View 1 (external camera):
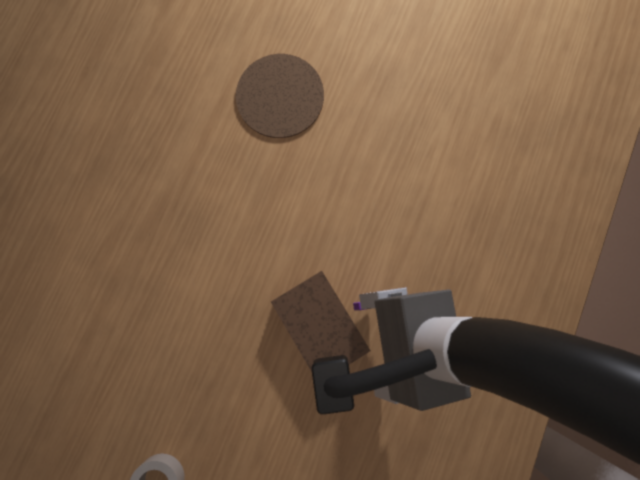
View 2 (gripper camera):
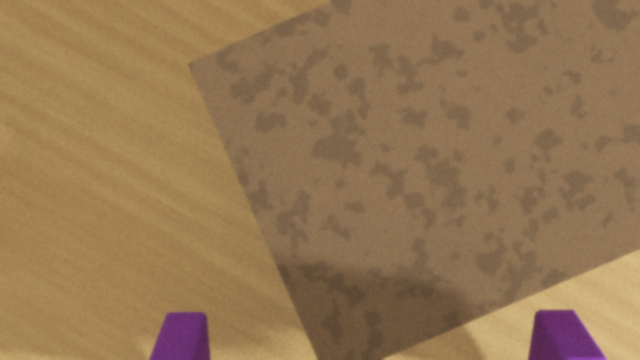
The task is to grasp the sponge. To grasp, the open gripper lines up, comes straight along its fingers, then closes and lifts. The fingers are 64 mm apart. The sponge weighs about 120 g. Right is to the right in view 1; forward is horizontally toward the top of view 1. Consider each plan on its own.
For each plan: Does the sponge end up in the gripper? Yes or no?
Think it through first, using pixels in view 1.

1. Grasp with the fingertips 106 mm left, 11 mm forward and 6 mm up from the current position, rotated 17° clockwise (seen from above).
Open fingertips: (259, 361) and (270, 298)
Their height above the table: 16 mm
Way in: a finger hits the sponge at (283, 299).
Answer: No

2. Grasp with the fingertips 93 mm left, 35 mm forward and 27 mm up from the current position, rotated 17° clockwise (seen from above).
Open fingertips: (269, 339) and (280, 273)
Their height above the table: 37 mm
Way in: clear.
Between the pads: nothing. They close 8 mm short of it.
Answer: No
